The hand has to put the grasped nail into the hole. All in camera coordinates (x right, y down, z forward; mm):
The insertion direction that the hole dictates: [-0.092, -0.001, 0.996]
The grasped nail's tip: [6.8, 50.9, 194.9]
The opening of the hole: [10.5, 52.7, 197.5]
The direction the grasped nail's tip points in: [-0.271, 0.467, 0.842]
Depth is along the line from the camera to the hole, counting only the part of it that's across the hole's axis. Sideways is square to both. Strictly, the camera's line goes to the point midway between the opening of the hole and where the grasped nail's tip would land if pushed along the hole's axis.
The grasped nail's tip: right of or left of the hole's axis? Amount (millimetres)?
left, 2.7 mm
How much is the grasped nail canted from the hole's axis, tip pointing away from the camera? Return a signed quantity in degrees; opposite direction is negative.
20.9
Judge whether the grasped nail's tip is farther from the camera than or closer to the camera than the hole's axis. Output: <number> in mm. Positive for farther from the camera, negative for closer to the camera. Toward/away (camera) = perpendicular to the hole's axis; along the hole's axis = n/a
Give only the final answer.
-3.4
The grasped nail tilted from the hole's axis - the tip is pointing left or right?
left
